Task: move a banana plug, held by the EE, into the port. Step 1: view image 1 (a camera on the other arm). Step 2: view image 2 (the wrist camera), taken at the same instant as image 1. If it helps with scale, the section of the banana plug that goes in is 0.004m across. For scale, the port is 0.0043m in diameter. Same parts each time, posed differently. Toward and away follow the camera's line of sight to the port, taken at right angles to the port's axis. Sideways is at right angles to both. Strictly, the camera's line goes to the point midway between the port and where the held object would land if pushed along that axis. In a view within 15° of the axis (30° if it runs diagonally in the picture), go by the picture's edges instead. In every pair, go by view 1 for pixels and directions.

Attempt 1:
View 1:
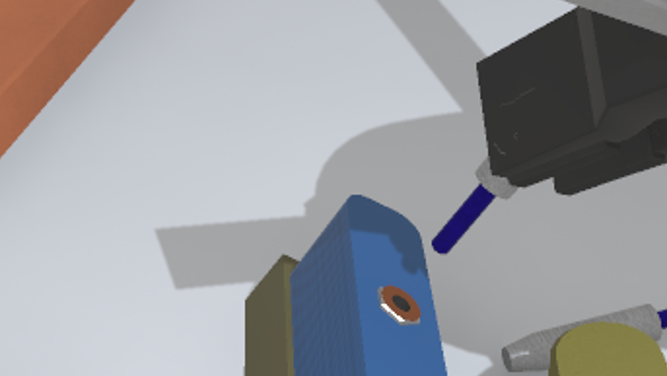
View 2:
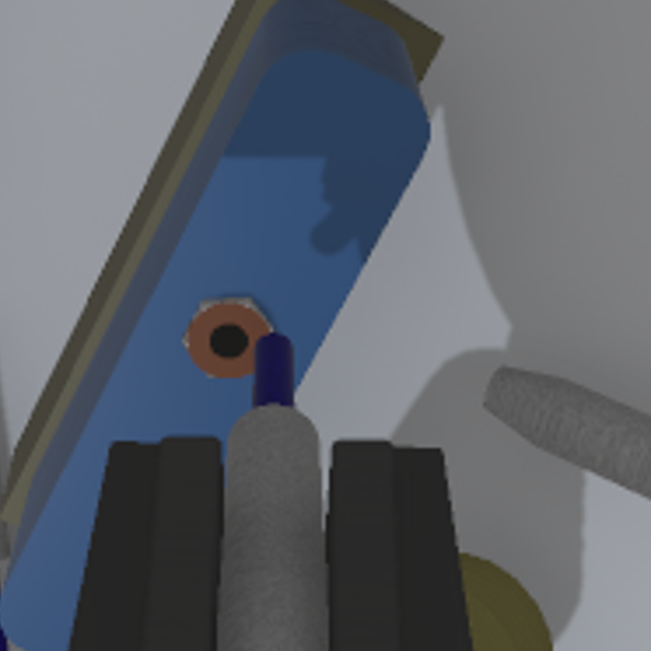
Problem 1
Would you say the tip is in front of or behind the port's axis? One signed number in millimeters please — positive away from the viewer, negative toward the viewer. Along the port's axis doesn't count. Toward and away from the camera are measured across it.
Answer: 6.8
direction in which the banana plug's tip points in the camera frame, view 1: [-0.51, 0.67, 0.54]

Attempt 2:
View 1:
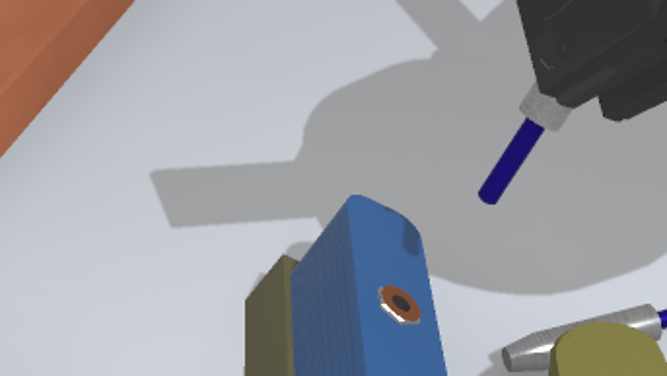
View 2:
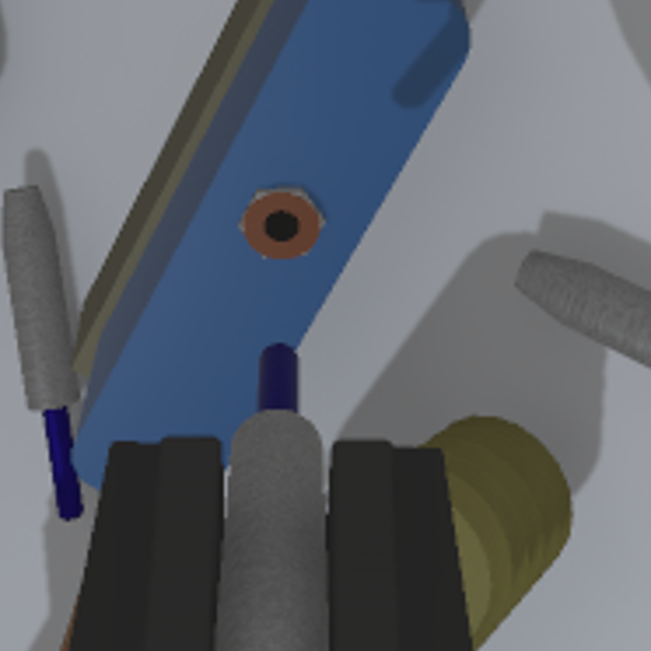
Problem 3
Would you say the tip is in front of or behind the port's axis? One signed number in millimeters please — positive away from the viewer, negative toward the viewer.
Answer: 1.0
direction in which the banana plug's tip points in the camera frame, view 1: [-0.45, 0.78, 0.43]

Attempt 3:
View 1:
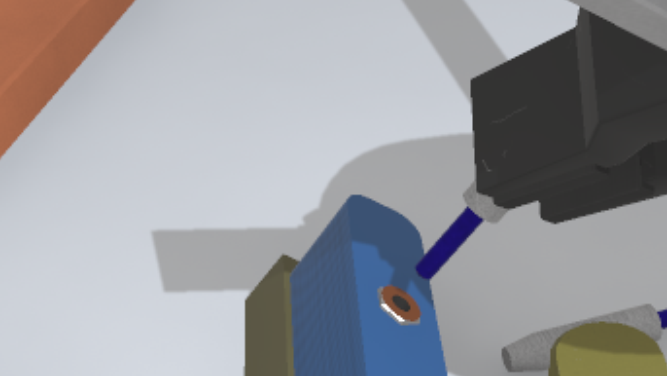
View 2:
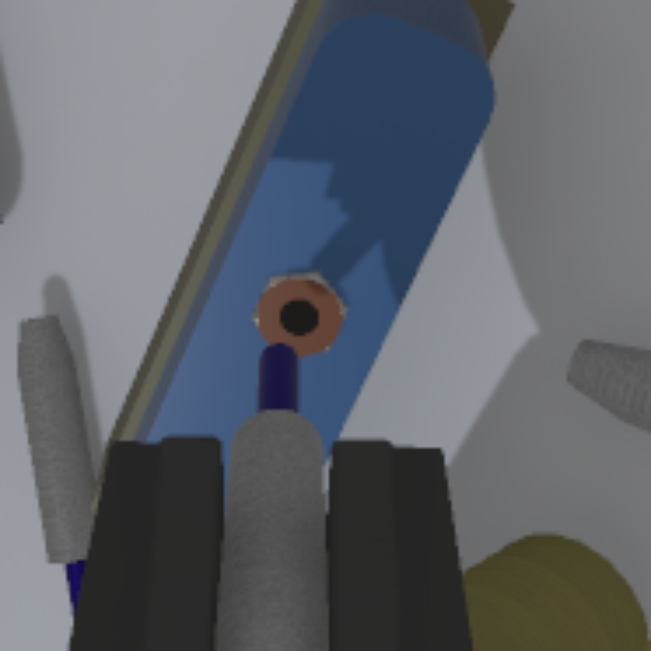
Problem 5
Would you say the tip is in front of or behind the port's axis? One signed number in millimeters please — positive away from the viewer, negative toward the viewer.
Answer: -1.4
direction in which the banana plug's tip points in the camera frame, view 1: [-0.55, 0.68, 0.49]
